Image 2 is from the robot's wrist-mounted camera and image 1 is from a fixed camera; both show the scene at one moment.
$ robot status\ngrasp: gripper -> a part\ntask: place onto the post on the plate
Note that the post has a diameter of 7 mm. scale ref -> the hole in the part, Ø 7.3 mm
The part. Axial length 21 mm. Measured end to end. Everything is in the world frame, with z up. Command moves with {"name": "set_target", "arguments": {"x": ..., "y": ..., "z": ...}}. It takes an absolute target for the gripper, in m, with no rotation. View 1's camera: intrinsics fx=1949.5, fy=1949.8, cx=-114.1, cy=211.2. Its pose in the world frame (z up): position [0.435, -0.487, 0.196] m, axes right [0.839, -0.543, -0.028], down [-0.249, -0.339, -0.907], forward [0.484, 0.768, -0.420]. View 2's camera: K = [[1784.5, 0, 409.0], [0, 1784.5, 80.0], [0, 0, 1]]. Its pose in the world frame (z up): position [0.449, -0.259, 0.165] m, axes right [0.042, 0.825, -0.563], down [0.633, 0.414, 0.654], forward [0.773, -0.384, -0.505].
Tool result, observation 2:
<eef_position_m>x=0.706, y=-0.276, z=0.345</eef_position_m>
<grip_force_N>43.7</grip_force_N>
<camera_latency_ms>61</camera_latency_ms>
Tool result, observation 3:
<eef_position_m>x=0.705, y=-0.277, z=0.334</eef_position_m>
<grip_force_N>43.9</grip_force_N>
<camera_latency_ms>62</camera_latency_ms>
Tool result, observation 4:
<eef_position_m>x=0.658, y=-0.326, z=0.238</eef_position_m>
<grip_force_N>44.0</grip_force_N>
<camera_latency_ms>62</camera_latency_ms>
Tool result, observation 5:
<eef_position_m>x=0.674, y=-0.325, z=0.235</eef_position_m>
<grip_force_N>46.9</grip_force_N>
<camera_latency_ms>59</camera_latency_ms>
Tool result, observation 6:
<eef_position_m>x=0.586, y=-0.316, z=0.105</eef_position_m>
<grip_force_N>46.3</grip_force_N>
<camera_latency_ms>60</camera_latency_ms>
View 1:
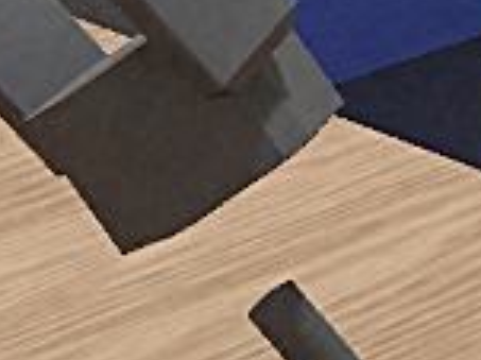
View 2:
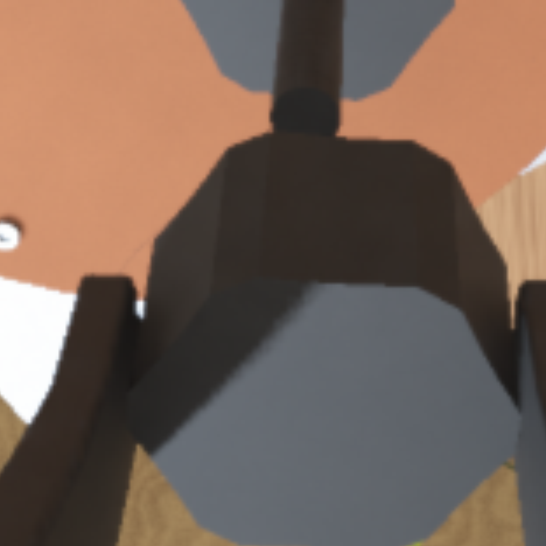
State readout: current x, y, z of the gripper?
x=0.586, y=-0.316, z=0.105
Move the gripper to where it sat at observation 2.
{"name": "set_target", "arguments": {"x": 0.706, "y": -0.276, "z": 0.345}}
